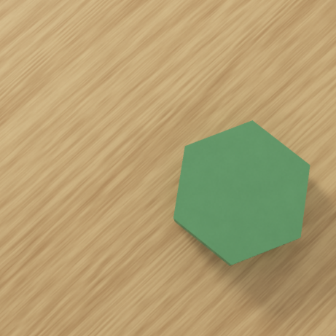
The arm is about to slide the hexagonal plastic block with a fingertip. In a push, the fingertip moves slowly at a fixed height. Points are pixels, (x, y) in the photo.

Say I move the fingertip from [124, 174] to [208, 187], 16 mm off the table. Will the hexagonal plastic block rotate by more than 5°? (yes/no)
no
